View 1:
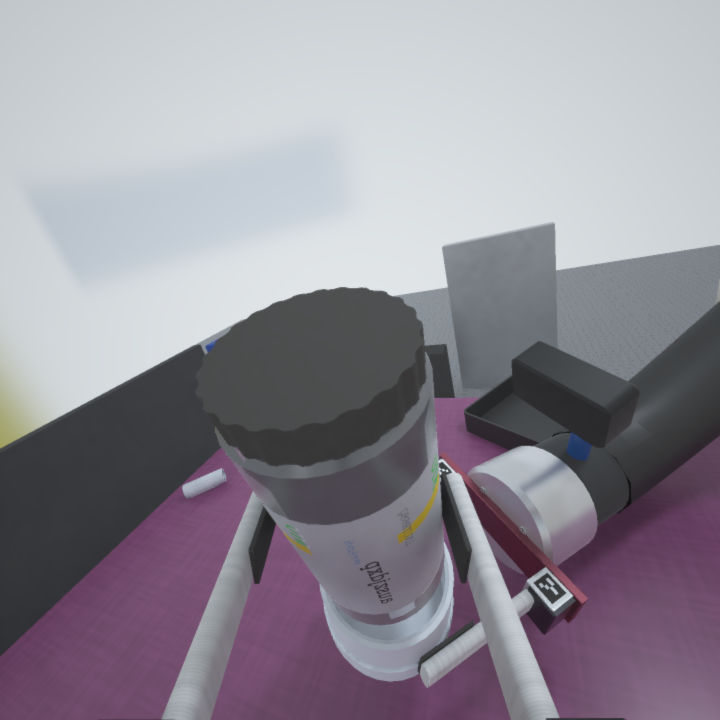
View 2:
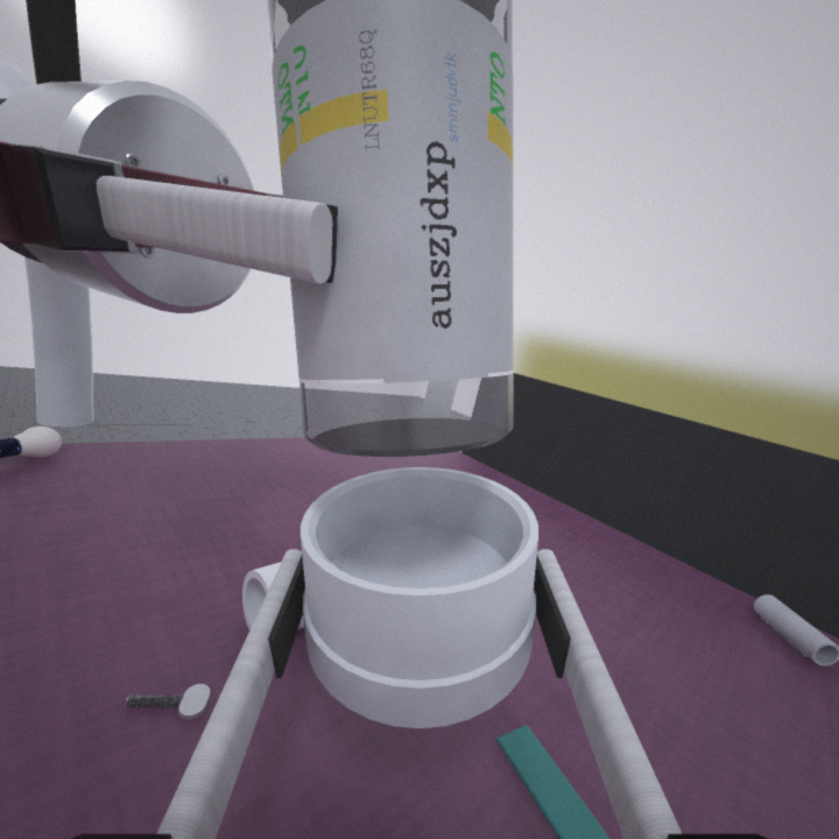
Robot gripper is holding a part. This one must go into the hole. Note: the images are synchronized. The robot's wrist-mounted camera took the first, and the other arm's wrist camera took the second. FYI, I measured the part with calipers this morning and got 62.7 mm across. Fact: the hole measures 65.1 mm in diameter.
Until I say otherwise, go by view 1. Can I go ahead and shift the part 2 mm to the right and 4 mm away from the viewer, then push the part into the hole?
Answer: Not yet. Swing the part's back end 6° to the right and 5° away from the viewer, pivoting on its leading end. Then make that move, and push it straight in.

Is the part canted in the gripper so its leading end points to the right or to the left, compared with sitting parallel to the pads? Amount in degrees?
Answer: right, 11°
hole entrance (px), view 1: (384, 565)
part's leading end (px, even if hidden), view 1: (380, 548)
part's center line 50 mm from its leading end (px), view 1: (362, 496)
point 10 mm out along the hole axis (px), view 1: (384, 556)
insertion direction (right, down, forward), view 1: [0.09, 0.84, 0.54]
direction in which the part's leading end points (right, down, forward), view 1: [0.18, 0.77, 0.61]
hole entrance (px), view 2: (419, 513)
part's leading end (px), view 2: (409, 432)
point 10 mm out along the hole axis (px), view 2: (419, 484)
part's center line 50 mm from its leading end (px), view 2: (402, 263)
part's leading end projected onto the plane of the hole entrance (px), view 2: (410, 508)
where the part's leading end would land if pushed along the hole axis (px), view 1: (382, 573)

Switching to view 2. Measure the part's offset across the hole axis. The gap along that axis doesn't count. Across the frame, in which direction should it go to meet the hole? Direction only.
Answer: right

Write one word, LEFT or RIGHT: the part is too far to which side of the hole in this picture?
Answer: LEFT

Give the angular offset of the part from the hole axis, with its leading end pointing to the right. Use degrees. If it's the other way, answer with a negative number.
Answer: 2

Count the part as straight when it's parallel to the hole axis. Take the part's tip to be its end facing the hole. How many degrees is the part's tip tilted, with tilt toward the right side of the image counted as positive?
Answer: 2°
